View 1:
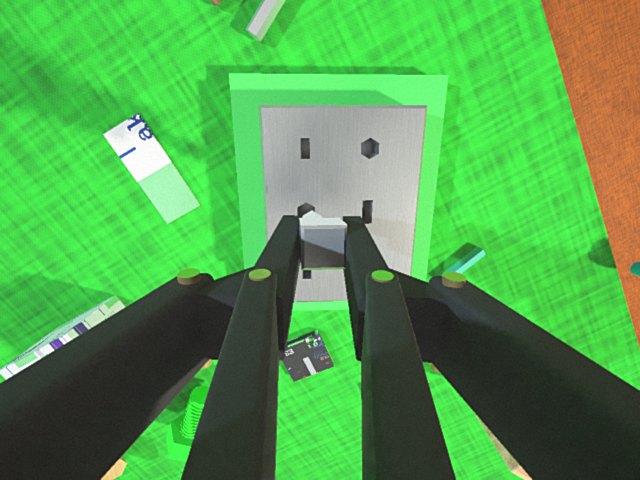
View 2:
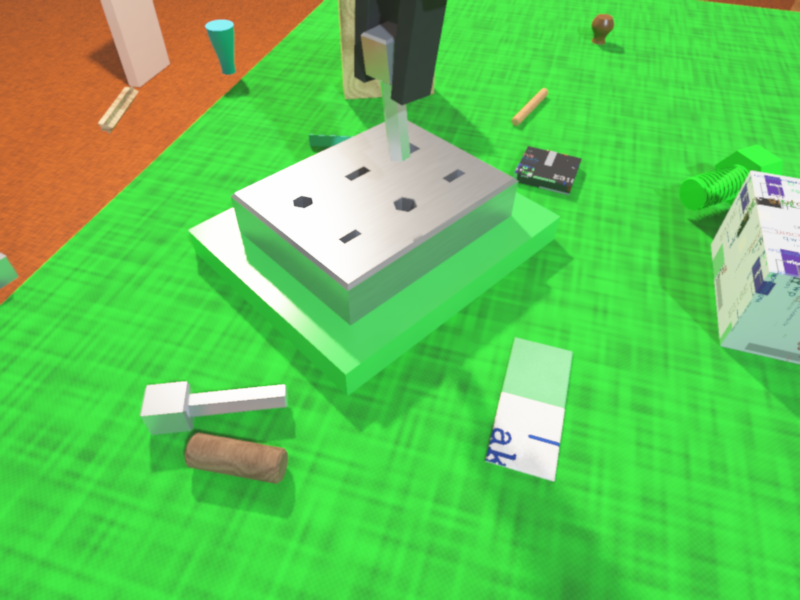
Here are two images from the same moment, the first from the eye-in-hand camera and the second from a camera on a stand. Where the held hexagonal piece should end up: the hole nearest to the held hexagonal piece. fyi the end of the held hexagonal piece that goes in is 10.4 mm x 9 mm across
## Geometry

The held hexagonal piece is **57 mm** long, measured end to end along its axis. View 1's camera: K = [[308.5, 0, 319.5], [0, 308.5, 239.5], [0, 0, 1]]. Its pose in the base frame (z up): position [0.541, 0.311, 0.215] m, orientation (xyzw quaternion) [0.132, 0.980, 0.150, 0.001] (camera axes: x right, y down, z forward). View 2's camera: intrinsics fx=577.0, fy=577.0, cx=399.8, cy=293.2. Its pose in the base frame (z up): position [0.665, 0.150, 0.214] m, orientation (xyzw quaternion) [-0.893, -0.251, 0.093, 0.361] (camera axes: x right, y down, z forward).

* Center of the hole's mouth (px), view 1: (306, 212)
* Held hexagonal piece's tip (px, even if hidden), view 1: (311, 220)
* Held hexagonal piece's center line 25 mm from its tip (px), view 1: (315, 230)
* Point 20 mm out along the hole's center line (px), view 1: (305, 220)
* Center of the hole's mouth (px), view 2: (405, 204)
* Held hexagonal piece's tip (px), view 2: (399, 156)
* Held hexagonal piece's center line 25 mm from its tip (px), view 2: (394, 106)
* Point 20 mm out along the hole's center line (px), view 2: (406, 169)
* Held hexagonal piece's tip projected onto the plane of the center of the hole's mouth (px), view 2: (398, 202)
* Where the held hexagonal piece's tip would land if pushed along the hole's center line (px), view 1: (311, 210)
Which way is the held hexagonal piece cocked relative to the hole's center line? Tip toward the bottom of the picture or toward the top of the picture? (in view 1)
Down
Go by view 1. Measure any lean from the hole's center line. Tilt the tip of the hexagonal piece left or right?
Right
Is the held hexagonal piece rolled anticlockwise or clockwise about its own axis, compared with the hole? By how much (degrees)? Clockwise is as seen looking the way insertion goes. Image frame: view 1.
1 degree clockwise
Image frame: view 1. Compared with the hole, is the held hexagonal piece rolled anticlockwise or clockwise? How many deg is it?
1 degree clockwise
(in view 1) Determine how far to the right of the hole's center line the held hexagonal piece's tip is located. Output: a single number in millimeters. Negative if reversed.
+3
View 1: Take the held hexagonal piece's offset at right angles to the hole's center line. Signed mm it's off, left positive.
-3 mm
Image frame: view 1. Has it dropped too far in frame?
No
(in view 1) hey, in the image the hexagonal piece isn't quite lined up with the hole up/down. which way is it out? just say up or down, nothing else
up
